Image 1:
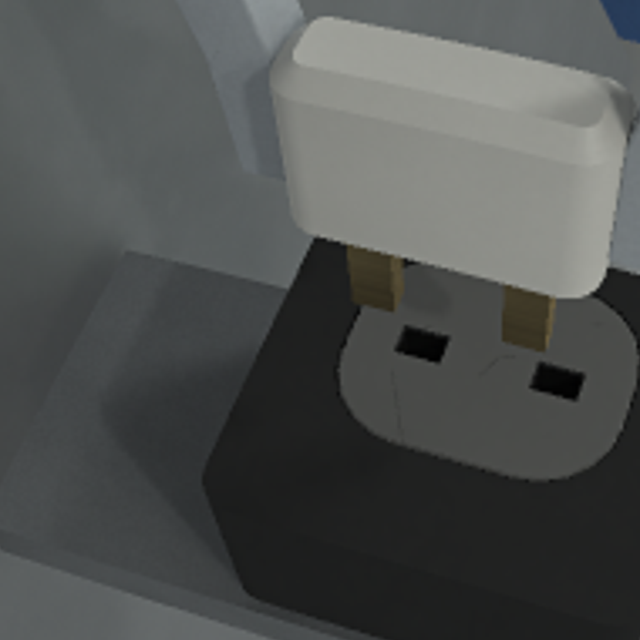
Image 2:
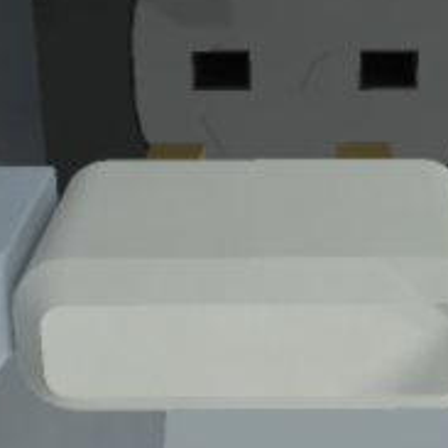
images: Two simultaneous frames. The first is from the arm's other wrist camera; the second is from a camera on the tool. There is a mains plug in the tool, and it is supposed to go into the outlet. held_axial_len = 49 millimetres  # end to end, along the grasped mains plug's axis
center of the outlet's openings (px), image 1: (489, 362)
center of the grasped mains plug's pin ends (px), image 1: (452, 318)
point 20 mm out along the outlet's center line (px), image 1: (492, 286)
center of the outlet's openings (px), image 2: (304, 70)
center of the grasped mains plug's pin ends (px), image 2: (270, 157)
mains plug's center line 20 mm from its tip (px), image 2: (265, 220)
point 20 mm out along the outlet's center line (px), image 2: (304, 115)
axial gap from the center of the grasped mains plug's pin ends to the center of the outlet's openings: 18 mm
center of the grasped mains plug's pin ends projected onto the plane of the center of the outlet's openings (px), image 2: (274, 112)
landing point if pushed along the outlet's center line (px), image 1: (452, 385)
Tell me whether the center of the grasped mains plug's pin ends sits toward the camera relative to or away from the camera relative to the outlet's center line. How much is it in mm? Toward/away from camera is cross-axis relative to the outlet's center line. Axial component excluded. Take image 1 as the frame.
4 mm toward
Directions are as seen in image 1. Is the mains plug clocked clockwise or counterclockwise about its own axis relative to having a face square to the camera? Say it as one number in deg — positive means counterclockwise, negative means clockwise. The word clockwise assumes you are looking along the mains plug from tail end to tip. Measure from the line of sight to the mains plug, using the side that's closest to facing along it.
-18.6
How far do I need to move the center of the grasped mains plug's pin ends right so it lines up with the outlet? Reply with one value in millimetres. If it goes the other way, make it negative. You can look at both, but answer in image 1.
6
